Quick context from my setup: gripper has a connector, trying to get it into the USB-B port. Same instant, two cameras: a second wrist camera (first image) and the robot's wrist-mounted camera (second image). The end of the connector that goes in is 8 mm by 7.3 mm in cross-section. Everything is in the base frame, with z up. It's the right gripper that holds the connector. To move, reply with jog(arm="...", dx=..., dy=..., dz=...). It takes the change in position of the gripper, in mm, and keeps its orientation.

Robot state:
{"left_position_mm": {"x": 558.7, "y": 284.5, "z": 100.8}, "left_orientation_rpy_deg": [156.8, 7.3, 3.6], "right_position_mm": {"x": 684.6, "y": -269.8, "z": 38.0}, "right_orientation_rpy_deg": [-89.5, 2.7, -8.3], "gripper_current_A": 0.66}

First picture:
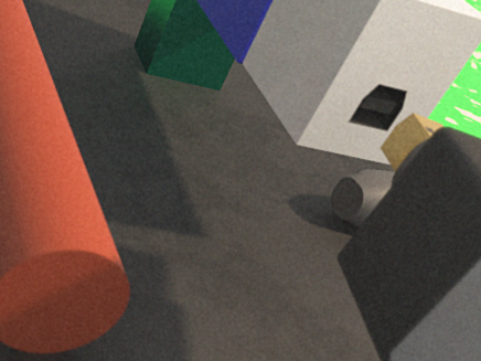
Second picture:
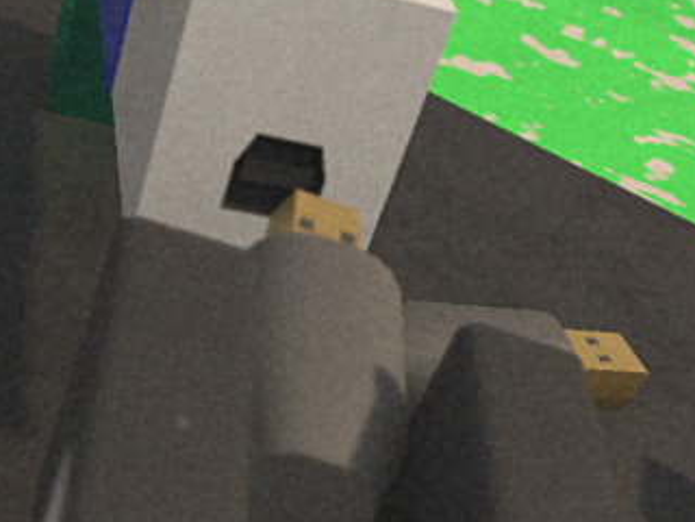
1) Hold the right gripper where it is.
jog(arm="right", dx=0.0, dy=0.0, dz=0.0)

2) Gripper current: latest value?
0.66 A
